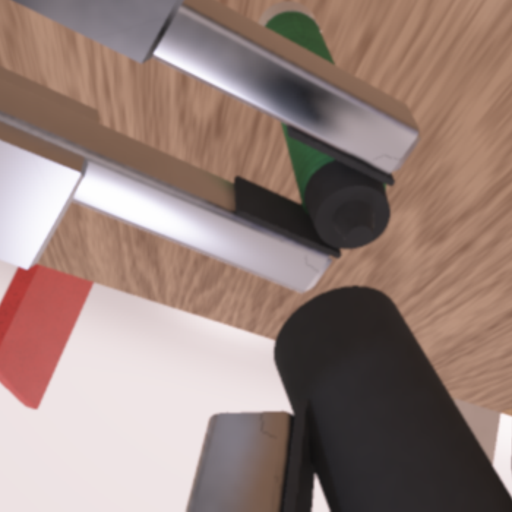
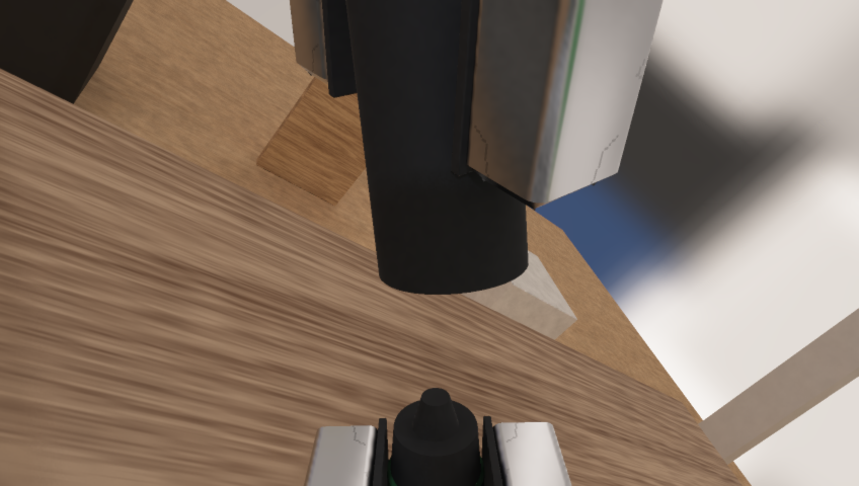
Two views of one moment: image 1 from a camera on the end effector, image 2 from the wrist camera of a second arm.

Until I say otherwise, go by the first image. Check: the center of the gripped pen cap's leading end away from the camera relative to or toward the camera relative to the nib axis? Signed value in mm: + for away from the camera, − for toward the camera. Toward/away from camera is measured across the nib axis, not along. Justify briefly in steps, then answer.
The first image: leading end at (337, 337), nib at (359, 236)
The second image: leading end at (453, 268), nib at (435, 396)
Let g be the gap along the axis, d the offset away from the first image's camera, and s the offset to the right in the first image
s ≈ -7.8 mm
In the first image it looks 12.1 mm out along the axis: 0.62 g + 0.78 d + 0.04 s = 12.1
In the second image it looks 2.3 mm across the axis (right is positive): 0.67 d - 0.74 s = 2.3
Solving: g = 26.5 mm, d = -5.2 mm
Final answer: -5.2
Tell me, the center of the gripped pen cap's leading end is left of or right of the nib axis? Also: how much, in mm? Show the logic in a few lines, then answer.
Leading end at (337, 337), nib at (359, 236)
Gap along the axis ≈ 26.6 mm
Pushed straight on, it lands at (308, 227)
Its miss has a component of 46.0 px left
Scale that way ≈ 5.88 px/mm
Offset = 46.0 / 5.88 = 7.8 mm
Final answer: 7.8 mm left
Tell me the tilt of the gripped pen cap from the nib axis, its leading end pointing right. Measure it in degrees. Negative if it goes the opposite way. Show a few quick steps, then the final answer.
Leading end at (337, 337)
20 mm back along its center line: (392, 451)
If it were straight, that would be at (368, 457)
The difference has a component of 24.5 px right
At about 8.53 px/mm, that's 24.5 / 8.53 = 2.9 mm
Its rear end leans asin(2.9 / 20) = 8° that way, so its leading end points left
Final answer: -8
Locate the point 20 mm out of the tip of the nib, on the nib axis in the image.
(387, 315)
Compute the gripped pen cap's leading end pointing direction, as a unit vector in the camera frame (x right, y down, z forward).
[-0.35, -0.48, 0.81]
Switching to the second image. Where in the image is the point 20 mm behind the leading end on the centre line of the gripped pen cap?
(439, 105)
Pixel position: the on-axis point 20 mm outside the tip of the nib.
(435, 283)
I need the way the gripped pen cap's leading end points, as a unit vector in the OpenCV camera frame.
[0.09, 0.96, 0.25]
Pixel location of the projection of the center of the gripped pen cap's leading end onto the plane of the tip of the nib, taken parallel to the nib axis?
(451, 437)
